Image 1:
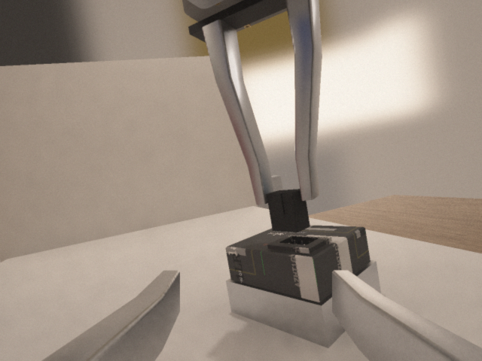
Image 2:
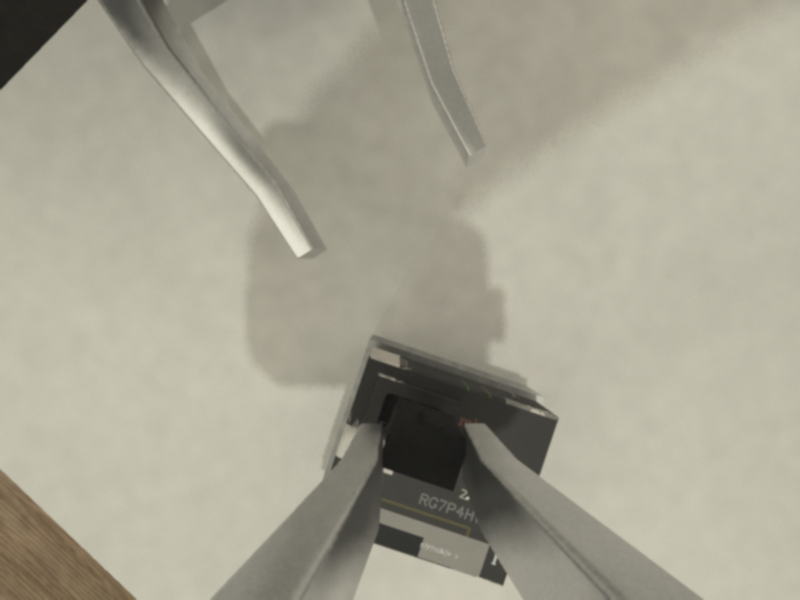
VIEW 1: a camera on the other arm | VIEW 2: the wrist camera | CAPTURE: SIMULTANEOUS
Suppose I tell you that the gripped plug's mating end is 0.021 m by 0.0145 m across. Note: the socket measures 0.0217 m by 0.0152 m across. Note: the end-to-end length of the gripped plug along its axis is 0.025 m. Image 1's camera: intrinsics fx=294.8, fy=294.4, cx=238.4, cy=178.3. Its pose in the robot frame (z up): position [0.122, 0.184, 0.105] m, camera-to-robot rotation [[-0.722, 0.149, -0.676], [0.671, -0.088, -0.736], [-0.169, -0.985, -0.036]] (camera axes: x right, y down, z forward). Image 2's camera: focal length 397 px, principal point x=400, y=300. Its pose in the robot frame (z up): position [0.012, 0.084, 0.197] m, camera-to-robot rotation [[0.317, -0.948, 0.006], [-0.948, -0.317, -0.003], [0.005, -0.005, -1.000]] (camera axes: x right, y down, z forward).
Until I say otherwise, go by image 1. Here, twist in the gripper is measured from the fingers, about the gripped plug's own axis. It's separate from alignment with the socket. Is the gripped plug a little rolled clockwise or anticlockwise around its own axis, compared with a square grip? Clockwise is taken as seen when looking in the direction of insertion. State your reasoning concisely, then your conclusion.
Across its leading end, its midline runs from x=278, y=228 to x=304, y=229
Square in the fingers, that would run from x=275, y=229 to x=306, y=228
So it's rolled about 19° clockwise
=> Clockwise
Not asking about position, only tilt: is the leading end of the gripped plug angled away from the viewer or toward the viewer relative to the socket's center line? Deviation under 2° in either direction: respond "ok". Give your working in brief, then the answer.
If it were straight, the gripped plug would be seen about 77° from end-on
It's seen about 77° from end-on
Its back end leans 77 - 77 = 0°
=> ok
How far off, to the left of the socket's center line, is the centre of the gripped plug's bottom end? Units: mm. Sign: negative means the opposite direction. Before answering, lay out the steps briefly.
Leading end at x=291, y=228, socket at x=298, y=240
Gap along the axis ≈ 7.9 mm
Pushed straight in, it lands at x=293, y=240
Its miss has a component of 5.7 px to the left
Scale that way ≈ 1.57 px/mm
Offset = 5.7 / 1.57 = 3.6 mm
=> 3.6
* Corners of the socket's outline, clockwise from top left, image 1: x=278, y=242, x=292, y=236, x=319, y=237, x=306, y=245
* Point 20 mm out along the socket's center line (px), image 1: x=293, y=209
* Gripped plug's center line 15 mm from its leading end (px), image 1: x=287, y=206
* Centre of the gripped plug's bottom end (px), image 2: x=419, y=426
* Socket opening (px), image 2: x=408, y=421
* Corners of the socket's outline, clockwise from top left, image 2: x=387, y=391, x=443, y=410, x=430, y=450, x=373, y=431
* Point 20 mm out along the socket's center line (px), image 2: x=410, y=440
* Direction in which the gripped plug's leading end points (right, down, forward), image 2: [0.00, 0.00, 1.00]
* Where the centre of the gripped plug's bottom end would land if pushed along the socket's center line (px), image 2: x=418, y=419
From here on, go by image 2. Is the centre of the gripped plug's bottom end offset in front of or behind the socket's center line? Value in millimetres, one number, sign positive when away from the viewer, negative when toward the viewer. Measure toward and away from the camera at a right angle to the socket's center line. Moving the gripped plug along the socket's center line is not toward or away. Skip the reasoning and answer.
-0.2
